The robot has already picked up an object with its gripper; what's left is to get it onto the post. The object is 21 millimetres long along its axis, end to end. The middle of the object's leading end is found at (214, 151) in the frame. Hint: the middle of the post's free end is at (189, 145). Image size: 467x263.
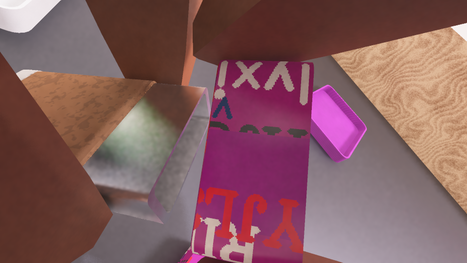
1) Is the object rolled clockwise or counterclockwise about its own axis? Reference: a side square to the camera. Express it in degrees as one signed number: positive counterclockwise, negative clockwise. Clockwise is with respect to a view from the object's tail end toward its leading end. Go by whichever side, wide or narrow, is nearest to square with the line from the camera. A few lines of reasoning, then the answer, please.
Across its leading end, its midline runs from (201, 244) to (226, 71)
Square to the camera, that would run from (203, 241) to (224, 68)
So it's rolled about 5° clockwise
Answer: -5

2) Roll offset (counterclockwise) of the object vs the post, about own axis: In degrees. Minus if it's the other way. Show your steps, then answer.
Across its leading end, its midline runs from (201, 244) to (226, 71)
Matched to the post, that would run from (185, 246) to (230, 99)
So it's rolled about 32° counterclockwise
Answer: 32

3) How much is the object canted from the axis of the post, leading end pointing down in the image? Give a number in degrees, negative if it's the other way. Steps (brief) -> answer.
Leading end at (214, 151)
20 mm back along its center line: (295, 161)
If it were straight, that would be at (295, 163)
The difference has a component of 2.5 px up in the image
At about 4.21 px/mm, that's 2.5 / 4.21 = 0.6 mm
Its tail end leans asin(0.6 / 20) = 2° that way, so its leading end points down in the image
Answer: 2

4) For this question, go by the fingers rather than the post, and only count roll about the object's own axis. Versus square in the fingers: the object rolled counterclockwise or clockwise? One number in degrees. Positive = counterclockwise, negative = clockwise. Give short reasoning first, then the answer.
Across its leading end, its midline runs from (201, 244) to (226, 71)
Square in the fingers, that would run from (205, 236) to (223, 65)
So it's rolled about 10° clockwise
Answer: -10

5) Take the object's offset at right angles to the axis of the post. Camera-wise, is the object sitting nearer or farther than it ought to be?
nearer

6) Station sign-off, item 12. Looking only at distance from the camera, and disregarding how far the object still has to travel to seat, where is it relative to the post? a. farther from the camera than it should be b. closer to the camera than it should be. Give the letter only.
b
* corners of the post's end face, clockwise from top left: (206, 84), (211, 117), (165, 226), (144, 201)
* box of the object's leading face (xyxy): [187, 51, 230, 260]
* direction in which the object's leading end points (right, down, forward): [-0.98, -0.10, 0.18]
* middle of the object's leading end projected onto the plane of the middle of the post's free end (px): (184, 146)
